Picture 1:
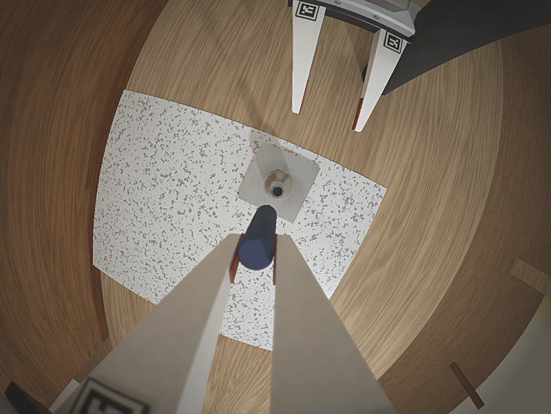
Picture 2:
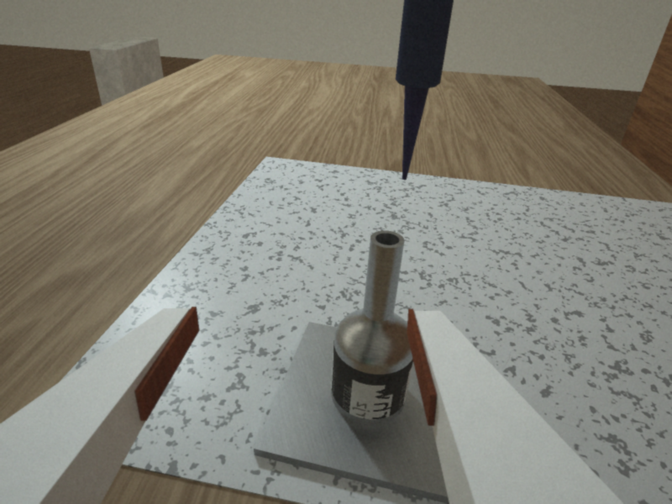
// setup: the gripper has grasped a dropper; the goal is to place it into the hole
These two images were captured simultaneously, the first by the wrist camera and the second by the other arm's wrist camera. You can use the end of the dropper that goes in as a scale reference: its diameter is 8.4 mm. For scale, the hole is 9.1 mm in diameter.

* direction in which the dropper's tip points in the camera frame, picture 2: [-0.05, 0.84, 0.53]

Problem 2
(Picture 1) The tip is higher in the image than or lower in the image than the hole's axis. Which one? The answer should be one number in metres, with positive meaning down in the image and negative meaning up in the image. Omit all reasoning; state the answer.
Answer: 0.0088

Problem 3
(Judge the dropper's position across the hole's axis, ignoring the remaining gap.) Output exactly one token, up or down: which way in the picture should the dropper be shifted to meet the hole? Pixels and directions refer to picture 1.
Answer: up
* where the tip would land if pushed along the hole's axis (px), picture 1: (270,201)
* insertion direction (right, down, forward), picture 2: [-0.05, 0.84, 0.53]
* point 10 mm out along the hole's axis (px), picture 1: (277,193)
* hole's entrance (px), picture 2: (387,238)
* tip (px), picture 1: (268,205)
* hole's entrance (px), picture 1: (277,191)
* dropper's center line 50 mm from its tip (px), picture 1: (264,221)
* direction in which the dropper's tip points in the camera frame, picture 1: [0.03, -0.20, 0.98]

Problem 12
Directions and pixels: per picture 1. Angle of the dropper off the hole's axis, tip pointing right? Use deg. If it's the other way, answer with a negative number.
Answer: 0
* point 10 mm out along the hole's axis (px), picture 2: (390,215)
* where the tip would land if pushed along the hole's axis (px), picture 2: (397,226)
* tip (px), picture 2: (404,179)
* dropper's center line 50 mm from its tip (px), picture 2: (424,31)

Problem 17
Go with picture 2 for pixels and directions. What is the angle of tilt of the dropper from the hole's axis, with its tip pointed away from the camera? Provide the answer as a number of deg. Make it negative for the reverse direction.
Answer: 0
